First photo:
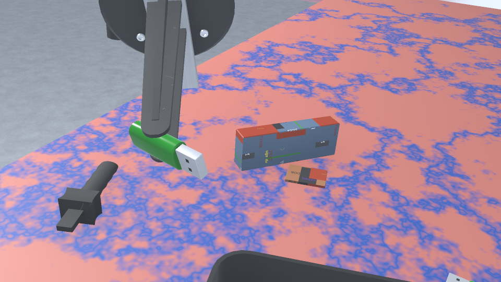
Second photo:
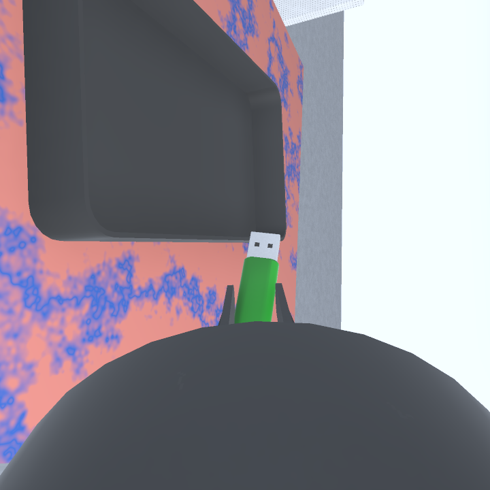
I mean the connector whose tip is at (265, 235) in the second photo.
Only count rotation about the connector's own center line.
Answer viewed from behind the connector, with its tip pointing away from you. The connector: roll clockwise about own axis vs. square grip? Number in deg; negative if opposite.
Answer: -2.9
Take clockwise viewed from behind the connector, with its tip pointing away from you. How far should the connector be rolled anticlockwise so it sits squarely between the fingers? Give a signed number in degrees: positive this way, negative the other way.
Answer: -2.9
